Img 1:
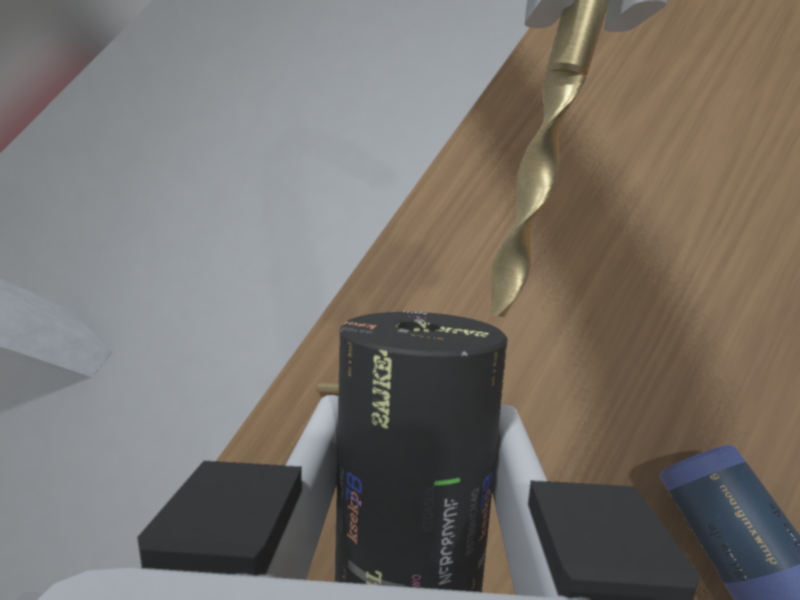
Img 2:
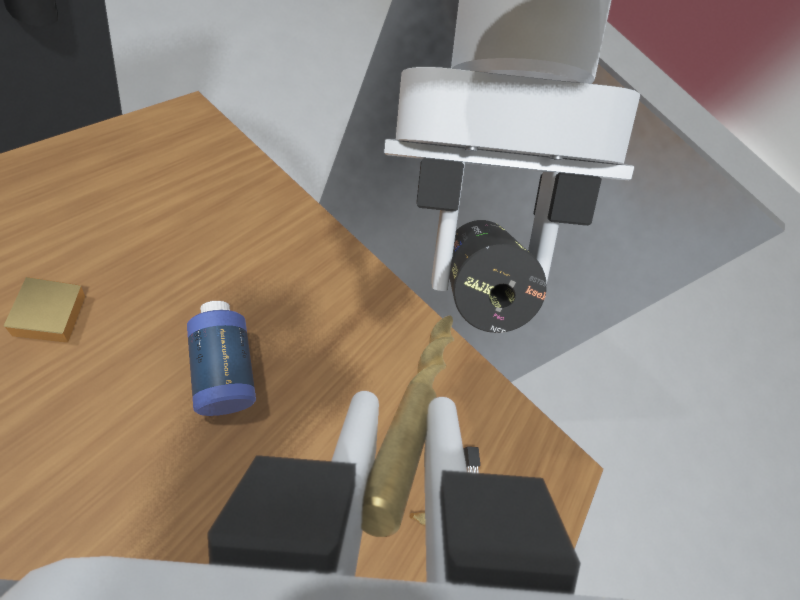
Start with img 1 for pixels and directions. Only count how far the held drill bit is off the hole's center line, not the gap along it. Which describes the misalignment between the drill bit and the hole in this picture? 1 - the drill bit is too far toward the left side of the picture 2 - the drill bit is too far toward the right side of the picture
2
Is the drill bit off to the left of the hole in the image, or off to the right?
It's off to the right.
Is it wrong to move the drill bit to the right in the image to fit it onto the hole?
Yes
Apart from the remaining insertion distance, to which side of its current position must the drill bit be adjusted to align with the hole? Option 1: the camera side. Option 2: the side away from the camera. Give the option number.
1
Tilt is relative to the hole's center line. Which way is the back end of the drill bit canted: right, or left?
It's canted right.
